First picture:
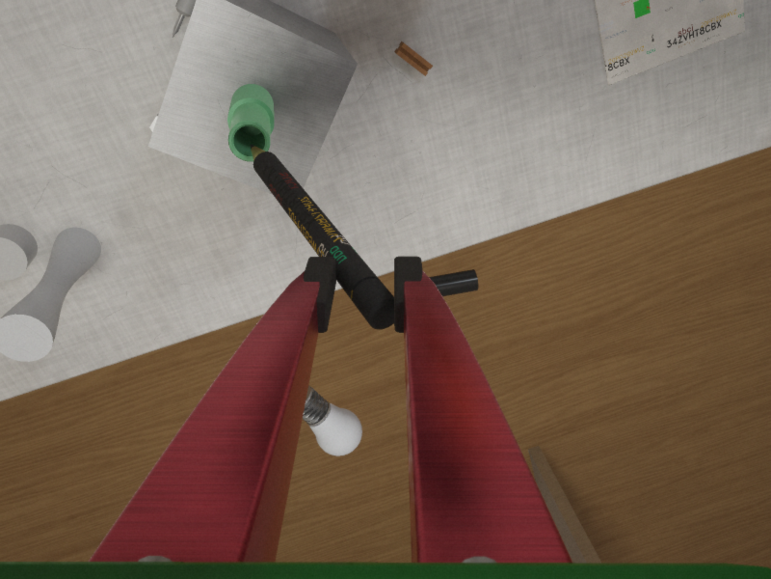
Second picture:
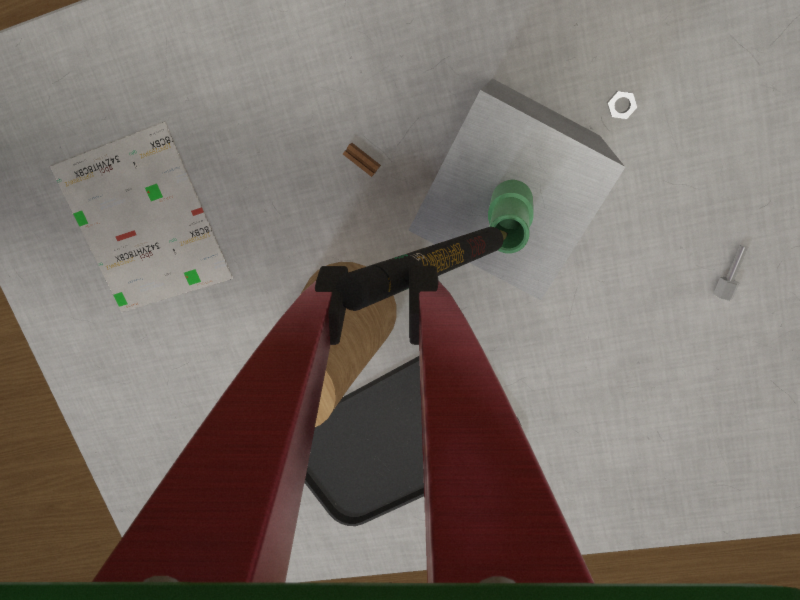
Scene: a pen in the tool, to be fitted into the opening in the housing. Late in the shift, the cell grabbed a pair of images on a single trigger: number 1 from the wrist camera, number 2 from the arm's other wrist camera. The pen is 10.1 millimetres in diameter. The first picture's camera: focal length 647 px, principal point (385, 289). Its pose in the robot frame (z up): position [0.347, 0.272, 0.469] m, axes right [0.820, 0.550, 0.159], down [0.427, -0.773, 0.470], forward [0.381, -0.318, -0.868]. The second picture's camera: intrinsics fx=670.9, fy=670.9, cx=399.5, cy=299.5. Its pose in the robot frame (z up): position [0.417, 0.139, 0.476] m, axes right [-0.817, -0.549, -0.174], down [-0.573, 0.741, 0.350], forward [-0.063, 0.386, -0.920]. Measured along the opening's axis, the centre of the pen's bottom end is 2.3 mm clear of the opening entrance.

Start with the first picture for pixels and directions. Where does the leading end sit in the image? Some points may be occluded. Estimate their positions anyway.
(251, 145)
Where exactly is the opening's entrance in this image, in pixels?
(249, 141)
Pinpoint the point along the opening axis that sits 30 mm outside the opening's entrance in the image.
(247, 163)
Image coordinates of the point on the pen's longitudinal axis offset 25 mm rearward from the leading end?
(269, 168)
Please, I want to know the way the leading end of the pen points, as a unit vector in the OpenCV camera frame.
[-0.44, -0.53, 0.73]
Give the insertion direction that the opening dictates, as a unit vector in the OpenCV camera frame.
[-0.16, -0.47, 0.87]
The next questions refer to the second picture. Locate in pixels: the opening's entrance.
(508, 234)
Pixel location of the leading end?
(507, 233)
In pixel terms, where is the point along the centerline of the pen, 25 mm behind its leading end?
(486, 241)
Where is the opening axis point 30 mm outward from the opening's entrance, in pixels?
(506, 254)
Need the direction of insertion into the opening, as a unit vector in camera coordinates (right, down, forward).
[0.17, -0.35, 0.92]
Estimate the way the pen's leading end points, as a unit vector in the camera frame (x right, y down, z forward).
[0.45, -0.20, 0.87]
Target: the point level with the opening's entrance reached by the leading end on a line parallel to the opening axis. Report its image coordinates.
(507, 232)
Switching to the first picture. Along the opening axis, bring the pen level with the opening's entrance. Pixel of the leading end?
(251, 143)
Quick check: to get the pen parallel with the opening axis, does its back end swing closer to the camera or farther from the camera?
closer
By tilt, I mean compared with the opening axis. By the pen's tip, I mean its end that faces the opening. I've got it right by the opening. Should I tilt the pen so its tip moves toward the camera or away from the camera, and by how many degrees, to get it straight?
Tip away from the camera, 3.8°
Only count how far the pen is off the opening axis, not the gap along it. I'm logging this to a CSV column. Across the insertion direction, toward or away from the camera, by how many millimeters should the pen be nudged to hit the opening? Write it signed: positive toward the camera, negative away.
0.8
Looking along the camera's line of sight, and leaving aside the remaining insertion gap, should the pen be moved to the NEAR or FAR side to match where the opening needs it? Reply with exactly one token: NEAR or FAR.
NEAR
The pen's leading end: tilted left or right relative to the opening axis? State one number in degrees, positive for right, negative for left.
-17.9
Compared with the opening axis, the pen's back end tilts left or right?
right
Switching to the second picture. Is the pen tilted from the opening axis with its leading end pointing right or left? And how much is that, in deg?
17.0° right
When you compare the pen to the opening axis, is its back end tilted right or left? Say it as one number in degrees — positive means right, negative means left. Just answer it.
-17.0
